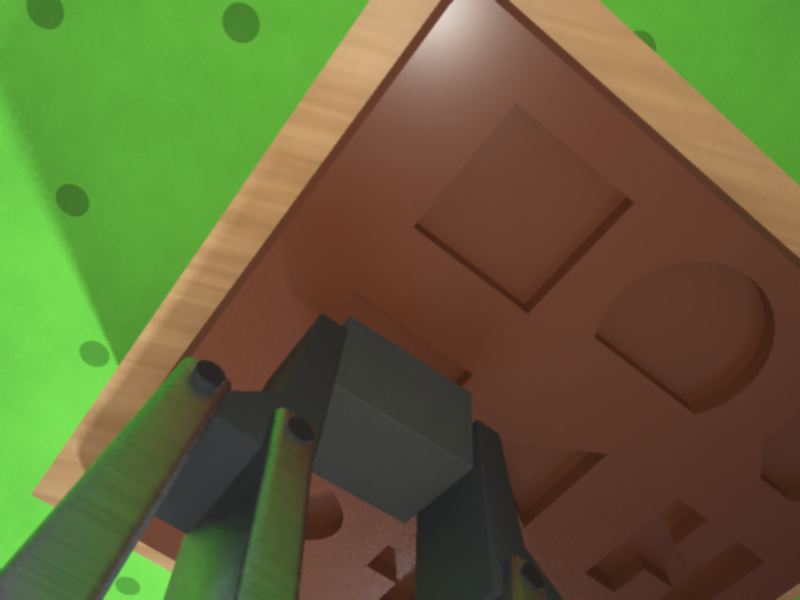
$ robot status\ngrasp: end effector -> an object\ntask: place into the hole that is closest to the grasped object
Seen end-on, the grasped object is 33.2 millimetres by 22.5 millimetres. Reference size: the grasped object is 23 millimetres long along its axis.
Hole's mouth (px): [385, 368]
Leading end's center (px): [382, 385]
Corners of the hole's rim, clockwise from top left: [356, 291], [473, 374], [411, 438], [297, 362]
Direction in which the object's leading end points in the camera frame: [0.07, -0.54, 0.84]
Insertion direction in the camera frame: [0.04, -0.41, 0.91]
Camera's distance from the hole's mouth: 16.0 cm
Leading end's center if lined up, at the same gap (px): [383, 387]
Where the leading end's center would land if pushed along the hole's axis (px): [384, 366]
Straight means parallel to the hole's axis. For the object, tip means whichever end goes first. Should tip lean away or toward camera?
away
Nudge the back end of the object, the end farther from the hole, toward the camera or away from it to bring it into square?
Toward the camera
